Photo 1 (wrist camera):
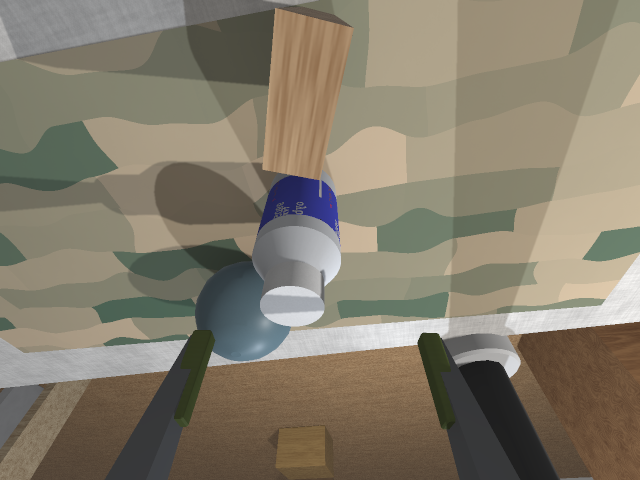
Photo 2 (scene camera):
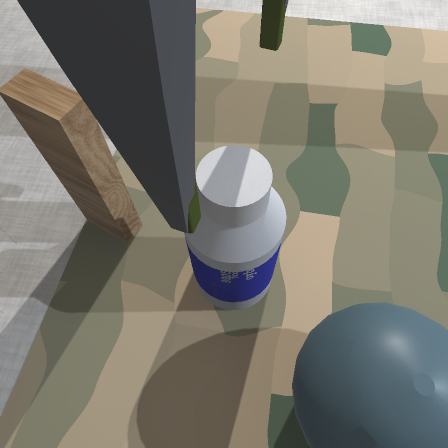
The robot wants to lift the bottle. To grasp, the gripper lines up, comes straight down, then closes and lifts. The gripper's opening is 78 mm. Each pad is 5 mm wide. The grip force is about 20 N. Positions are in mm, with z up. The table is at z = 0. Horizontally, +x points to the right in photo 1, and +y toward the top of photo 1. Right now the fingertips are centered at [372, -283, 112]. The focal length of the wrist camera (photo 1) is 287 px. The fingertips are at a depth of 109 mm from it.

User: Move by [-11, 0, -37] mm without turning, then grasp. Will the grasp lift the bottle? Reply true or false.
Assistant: true

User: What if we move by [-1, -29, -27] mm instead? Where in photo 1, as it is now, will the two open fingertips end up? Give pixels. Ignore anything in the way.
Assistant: [240, 320] and [391, 322]

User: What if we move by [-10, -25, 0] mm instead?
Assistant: [205, 367] and [384, 369]

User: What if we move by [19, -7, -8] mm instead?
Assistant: [270, 329] and [456, 331]

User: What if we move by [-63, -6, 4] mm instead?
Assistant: [50, 353] and [253, 355]
